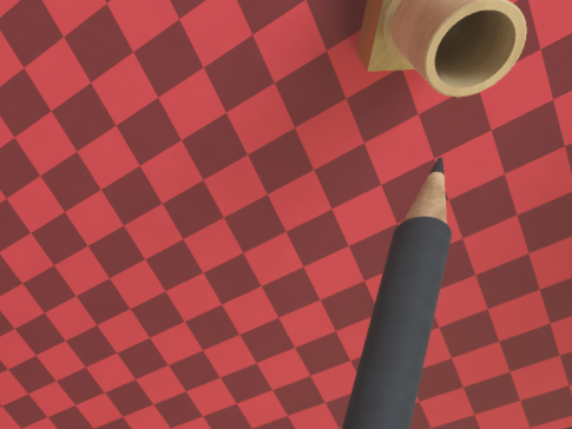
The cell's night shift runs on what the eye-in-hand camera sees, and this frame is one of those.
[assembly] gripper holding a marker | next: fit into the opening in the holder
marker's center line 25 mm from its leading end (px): (423, 230)
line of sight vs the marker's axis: 39°
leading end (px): (440, 159)
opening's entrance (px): (474, 50)
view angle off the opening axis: 22°
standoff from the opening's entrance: 3 mm
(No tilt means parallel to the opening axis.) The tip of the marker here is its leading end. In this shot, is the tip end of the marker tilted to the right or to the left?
It's tilted to the right.
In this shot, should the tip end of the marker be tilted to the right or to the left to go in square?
It should be tilted to the left.
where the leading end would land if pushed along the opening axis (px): (437, 155)
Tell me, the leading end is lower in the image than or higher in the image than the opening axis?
lower
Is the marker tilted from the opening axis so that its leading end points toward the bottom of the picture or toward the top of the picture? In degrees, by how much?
21° up
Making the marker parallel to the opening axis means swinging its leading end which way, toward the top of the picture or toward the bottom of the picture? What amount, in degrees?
21° down
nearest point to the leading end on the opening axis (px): (478, 53)
